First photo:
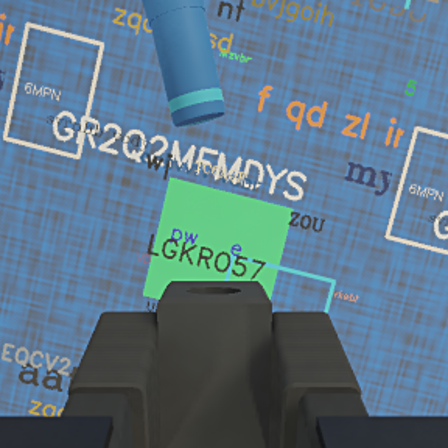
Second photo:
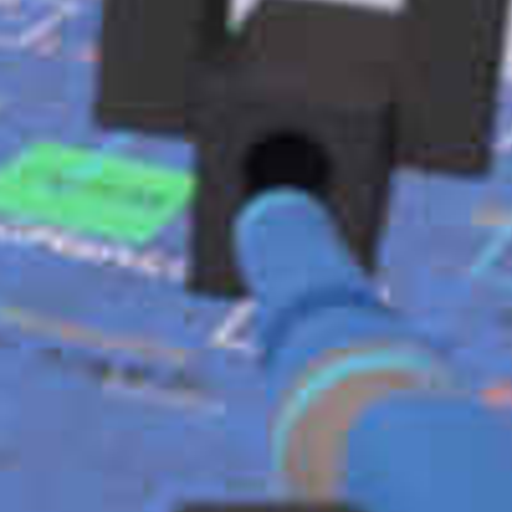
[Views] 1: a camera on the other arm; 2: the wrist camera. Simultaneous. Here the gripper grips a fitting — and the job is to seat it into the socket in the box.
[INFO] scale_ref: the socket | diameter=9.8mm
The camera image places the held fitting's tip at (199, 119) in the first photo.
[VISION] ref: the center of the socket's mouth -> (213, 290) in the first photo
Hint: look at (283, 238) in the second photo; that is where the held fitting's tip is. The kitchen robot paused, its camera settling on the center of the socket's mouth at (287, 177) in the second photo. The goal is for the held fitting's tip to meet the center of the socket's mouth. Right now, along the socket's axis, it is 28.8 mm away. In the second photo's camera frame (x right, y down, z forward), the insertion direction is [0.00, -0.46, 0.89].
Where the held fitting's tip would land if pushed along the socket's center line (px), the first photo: (200, 291)
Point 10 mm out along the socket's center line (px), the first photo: (213, 234)
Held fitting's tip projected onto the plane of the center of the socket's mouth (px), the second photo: (310, 168)
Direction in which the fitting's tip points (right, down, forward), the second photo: [-0.22, -0.49, 0.84]
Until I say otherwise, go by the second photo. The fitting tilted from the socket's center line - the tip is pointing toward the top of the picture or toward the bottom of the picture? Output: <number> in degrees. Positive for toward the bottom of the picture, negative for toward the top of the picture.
-3
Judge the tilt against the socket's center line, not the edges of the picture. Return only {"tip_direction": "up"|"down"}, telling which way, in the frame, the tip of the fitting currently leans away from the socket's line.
{"tip_direction": "up"}
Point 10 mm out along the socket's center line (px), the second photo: (277, 200)
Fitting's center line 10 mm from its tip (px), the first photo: (185, 56)
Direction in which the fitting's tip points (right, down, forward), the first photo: [0.23, 0.94, 0.25]
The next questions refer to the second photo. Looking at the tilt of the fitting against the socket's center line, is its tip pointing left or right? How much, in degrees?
13° left
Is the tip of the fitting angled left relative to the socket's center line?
Yes
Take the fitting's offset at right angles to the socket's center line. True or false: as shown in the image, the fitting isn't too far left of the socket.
True
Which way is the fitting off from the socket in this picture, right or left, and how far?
Right, 2.4 mm
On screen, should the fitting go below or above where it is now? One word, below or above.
below
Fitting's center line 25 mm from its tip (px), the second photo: (323, 328)
